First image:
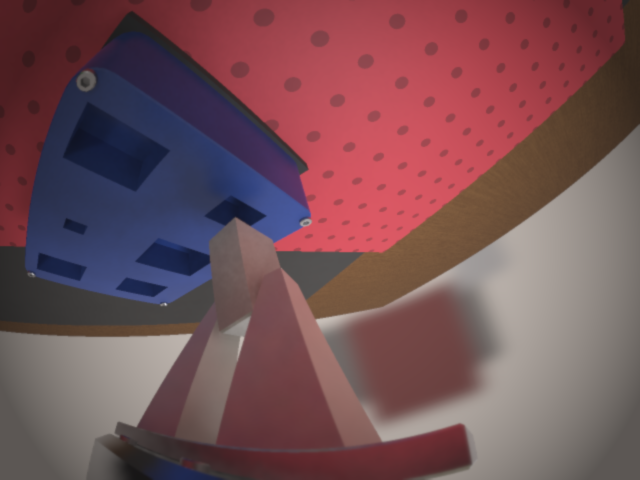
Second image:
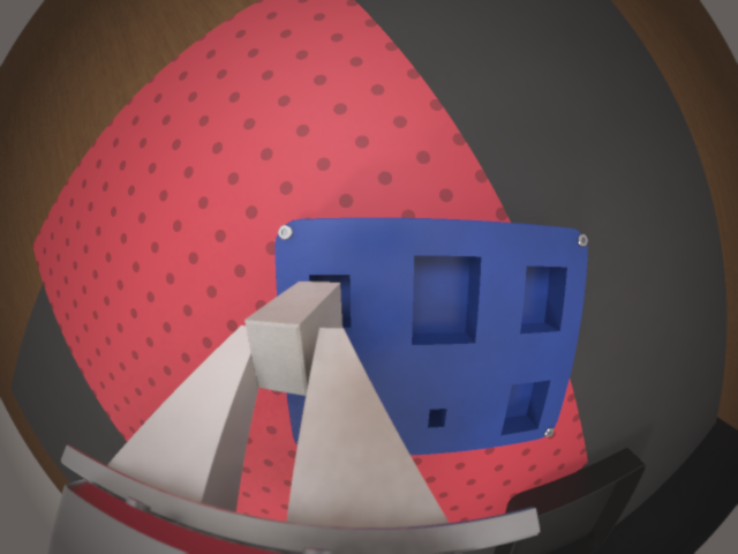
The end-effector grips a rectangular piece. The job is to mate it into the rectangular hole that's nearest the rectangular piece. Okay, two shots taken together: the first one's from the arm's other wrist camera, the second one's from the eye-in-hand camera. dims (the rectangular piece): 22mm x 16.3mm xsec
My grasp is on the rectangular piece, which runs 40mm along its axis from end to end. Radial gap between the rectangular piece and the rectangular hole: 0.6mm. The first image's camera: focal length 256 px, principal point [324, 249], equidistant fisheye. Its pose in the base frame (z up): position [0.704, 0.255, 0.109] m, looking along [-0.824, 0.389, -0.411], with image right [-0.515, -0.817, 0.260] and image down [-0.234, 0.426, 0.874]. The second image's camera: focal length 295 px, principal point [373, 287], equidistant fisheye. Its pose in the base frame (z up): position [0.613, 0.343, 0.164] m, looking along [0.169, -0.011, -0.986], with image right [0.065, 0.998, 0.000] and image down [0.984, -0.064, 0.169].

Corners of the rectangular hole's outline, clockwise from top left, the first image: [203, 216], [230, 195], [267, 215], [240, 232]
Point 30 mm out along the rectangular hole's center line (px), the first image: [243, 278]
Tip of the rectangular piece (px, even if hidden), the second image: [321, 309]
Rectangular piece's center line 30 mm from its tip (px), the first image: [254, 302]
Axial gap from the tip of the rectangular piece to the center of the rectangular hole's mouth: 12.9 mm
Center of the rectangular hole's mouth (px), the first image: [236, 215]
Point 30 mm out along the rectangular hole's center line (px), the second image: [317, 321]
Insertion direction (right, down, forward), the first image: [-0.26, -0.87, 0.41]
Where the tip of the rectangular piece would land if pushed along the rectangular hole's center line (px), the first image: [238, 214]
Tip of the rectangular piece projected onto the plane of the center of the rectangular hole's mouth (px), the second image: [326, 301]
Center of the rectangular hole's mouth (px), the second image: [330, 301]

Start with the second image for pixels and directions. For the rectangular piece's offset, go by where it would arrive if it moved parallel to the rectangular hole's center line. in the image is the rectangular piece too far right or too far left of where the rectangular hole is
too far left

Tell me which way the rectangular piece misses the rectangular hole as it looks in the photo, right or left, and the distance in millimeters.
Left, 1.5 millimeters
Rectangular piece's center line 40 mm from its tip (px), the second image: [275, 360]
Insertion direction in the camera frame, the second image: [0.00, -0.17, 0.99]

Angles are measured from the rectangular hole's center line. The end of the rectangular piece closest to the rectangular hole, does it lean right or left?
It leans right.

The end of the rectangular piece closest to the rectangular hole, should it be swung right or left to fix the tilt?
It should be swung left.

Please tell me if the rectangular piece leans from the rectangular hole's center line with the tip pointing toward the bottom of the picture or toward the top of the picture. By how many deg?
Up, 7 deg
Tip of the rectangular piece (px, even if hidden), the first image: [241, 239]
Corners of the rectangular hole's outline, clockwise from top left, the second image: [309, 274], [350, 274], [351, 328], [311, 327]

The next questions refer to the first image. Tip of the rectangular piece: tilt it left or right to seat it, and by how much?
Right by 2°
